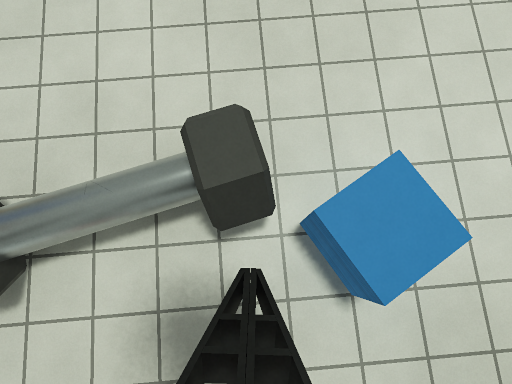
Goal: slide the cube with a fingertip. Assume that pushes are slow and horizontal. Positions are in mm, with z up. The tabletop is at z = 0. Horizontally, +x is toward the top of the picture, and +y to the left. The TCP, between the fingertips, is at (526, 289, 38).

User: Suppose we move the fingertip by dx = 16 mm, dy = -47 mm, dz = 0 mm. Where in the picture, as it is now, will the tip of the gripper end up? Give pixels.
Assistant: (361, 241)

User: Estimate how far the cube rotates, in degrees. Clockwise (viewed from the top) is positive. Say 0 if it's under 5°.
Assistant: 0

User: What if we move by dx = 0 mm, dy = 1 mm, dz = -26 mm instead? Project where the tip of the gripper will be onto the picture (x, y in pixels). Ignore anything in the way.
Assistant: (248, 276)
